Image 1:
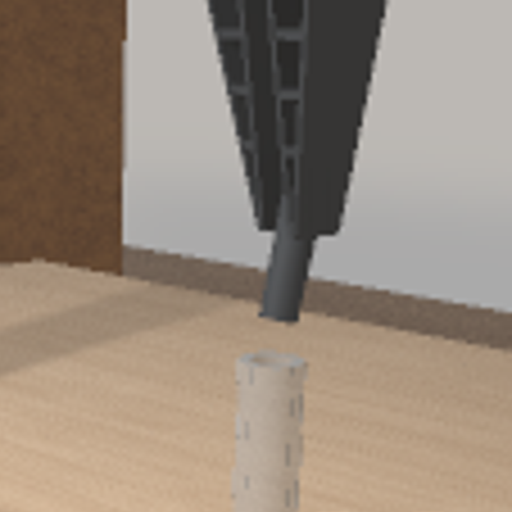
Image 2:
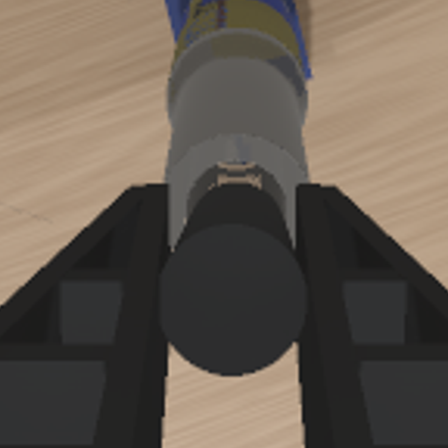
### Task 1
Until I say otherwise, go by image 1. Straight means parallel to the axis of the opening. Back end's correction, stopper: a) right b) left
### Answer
b

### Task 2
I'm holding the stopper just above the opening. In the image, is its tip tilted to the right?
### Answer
No

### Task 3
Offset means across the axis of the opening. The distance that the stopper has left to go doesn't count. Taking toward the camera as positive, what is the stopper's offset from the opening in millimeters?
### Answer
-1 mm

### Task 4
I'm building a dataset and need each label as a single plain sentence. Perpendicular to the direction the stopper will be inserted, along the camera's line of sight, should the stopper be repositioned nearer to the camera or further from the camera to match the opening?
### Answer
It should be repositioned nearer to the camera.

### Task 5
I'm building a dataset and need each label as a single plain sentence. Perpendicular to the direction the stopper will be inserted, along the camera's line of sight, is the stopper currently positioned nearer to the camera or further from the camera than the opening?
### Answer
It is positioned further from the camera.

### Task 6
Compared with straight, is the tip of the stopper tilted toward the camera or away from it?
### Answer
The tip is tilted 6° toward the camera.

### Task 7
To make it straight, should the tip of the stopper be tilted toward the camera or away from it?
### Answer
The tip should be tilted 6° away from the camera.

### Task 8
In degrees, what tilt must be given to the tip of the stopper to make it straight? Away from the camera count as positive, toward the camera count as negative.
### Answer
+6°

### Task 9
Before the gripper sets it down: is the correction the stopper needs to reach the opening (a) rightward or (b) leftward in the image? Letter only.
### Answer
b

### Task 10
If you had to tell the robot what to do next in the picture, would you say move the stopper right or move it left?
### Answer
I'd say move it left.
